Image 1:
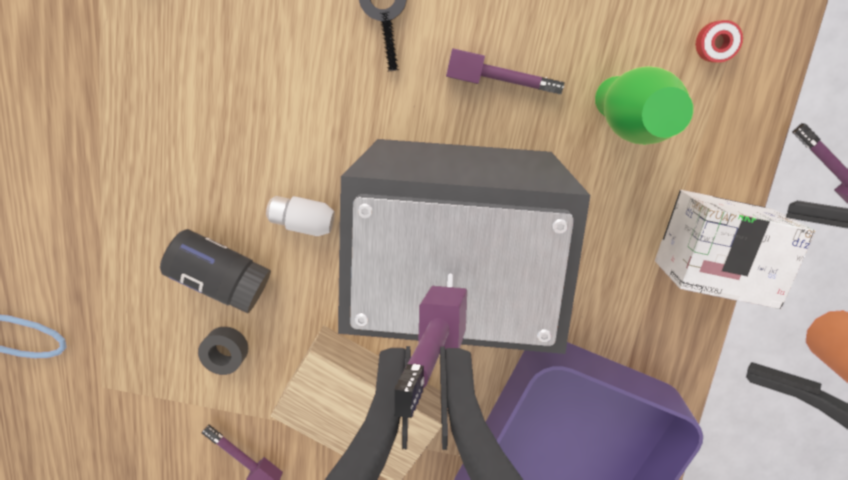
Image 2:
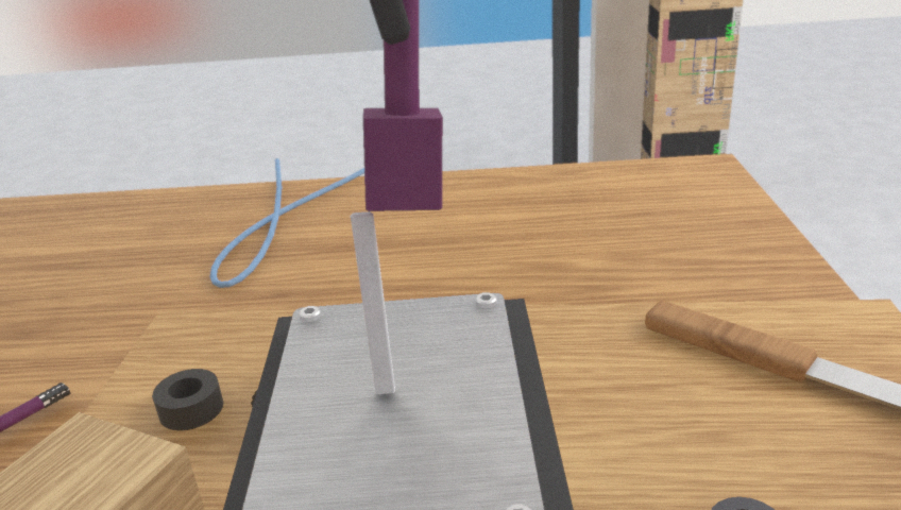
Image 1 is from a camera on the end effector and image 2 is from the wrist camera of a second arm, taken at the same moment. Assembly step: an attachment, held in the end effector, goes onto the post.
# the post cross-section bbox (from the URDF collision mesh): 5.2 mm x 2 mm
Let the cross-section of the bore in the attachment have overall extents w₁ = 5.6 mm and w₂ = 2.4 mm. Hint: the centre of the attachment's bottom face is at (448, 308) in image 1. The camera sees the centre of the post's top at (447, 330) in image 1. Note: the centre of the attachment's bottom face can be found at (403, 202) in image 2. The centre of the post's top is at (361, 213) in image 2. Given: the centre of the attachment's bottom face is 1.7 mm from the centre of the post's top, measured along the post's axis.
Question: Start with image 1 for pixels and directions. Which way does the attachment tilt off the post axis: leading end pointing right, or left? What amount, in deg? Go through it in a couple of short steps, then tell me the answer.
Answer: Leading end at (448, 308)
50 mm back along its center line: (419, 369)
If it were straight, that would be at (443, 385)
The difference has a component of 25.4 px left
At about 3.65 px/mm, that's 25.4 / 3.65 = 7.0 mm
Its back end leans asin(7.0 / 50) = 8° that way, so its leading end points right
Answer: Right, 8°
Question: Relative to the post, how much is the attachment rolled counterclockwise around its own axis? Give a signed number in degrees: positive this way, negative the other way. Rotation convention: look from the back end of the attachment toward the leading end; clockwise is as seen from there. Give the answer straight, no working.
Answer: 3
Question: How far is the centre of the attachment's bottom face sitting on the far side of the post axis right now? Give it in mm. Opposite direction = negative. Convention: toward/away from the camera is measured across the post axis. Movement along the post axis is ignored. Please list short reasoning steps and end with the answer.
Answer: Image 1: leading end at (448, 308), post at (447, 330)
Image 2: leading end at (403, 202), post at (361, 213)
Let g be the gap along the axis, d the offset away from image 1's camera, and s the offset to the right in image 1
s ≈ -0.1 mm
In image 1 it looks -7.6 mm out along the axis: 0.46 g + 0.89 d = -7.6
In image 2 it looks 1.2 mm out along the axis: 0.91 g + 0.04 d - 0.41 s = 1.2
Solving: g = 1.7 mm, d = -9.4 mm
Answer: -9.4
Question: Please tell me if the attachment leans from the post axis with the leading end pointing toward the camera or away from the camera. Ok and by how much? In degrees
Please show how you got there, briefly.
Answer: Leading end at (448, 308)
50 mm back along its center line: (419, 369)
If it were straight, that would be at (443, 385)
The difference has a component of 13.3 px toward the camera
At about 3.19 px/mm, that's 13.3 / 3.19 = 4.2 mm
Its back end leans asin(4.2 / 50) = 5° that way, so its leading end points away from the camera
Answer: Away, 5°
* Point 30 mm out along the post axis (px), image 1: (444, 373)
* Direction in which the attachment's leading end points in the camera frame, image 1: [0.20, -0.22, 0.96]
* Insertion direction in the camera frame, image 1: [0.07, -0.31, 0.95]
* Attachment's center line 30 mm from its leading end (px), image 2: (401, 63)
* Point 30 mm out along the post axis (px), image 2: (343, 79)
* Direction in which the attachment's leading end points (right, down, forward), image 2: [-0.01, 0.94, 0.35]
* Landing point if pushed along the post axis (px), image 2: (403, 209)
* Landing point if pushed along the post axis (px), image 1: (448, 306)
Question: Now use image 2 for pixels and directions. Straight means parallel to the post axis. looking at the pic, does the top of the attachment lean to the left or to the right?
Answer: right
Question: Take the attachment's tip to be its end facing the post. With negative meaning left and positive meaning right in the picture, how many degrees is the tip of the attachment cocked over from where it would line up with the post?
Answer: -5°
